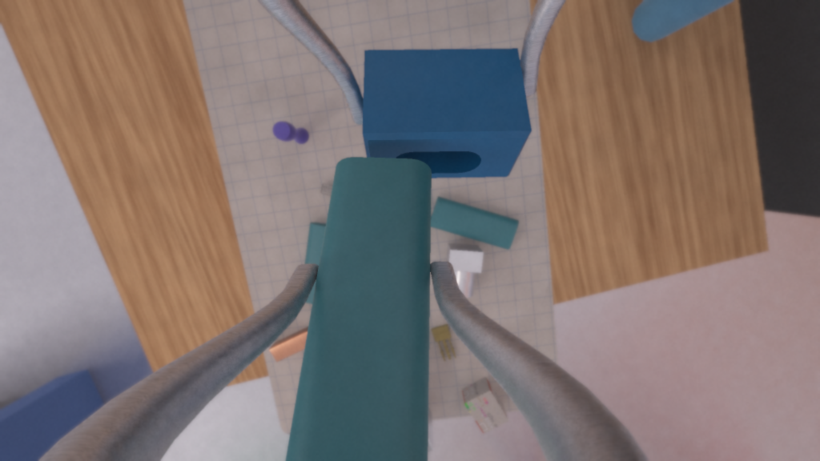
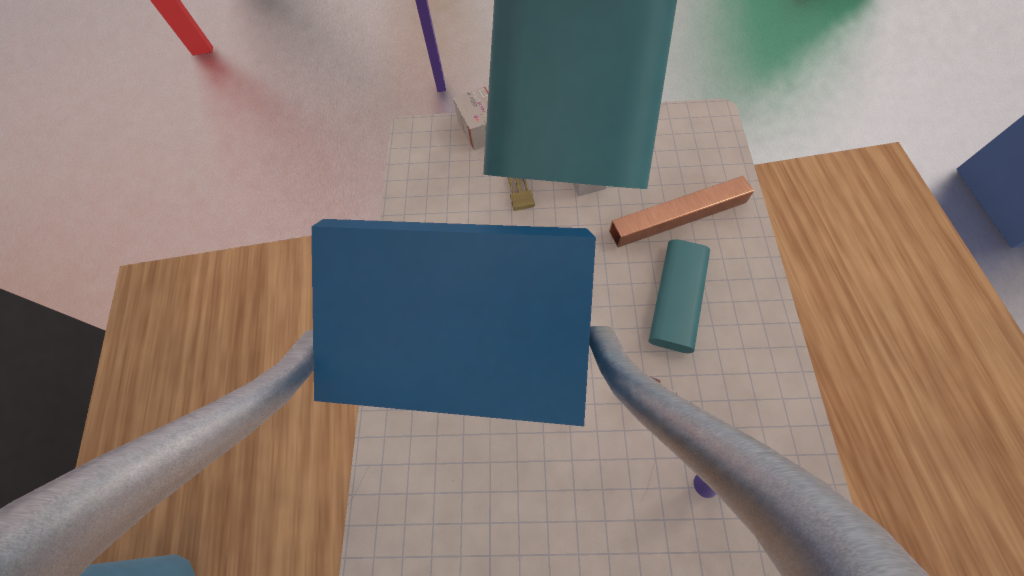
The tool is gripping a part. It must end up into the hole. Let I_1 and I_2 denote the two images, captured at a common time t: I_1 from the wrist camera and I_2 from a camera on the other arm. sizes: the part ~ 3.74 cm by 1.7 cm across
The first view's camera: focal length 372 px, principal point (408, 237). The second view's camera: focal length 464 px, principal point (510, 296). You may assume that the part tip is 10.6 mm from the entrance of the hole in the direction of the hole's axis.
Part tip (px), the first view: (383, 172)
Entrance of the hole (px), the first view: (436, 163)
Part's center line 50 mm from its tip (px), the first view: (372, 293)
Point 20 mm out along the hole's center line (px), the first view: (439, 205)
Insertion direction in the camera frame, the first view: [-0.02, -0.93, 0.36]
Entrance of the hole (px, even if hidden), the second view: (477, 225)
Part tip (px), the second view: (563, 181)
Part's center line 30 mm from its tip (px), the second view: (579, 35)
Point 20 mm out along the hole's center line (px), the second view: (479, 146)
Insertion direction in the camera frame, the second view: [-0.04, 0.99, 0.13]
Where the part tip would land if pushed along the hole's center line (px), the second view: (561, 227)
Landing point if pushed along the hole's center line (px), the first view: (383, 149)

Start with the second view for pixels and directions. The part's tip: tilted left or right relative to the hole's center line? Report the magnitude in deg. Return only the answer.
Left, 3°

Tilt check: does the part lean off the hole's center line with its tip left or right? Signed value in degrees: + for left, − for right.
3

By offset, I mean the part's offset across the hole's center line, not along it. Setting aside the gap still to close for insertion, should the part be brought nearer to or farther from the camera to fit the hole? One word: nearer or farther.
farther

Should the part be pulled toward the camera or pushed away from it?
pushed

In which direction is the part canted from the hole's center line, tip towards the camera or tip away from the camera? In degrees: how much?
Away, 9°

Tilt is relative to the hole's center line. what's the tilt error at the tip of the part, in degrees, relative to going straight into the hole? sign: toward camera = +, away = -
-9°

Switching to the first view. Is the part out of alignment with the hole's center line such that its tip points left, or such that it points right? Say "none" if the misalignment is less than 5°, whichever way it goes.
none

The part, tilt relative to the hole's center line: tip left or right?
Right
